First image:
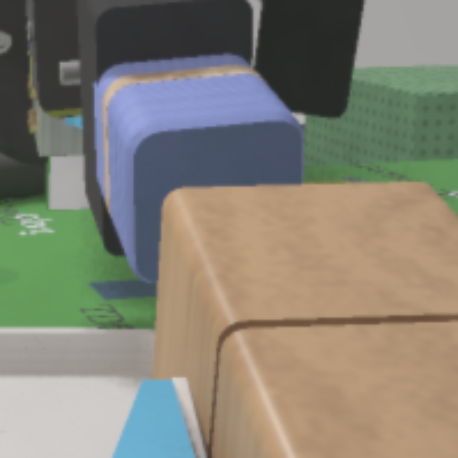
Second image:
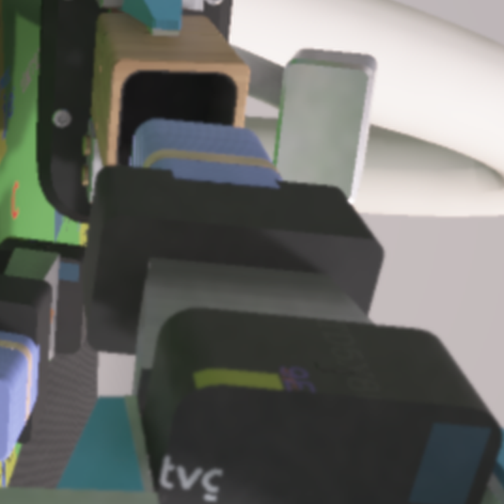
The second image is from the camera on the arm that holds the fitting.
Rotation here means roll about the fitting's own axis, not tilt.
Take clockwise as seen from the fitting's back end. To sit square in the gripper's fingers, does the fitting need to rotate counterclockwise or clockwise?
Counterclockwise
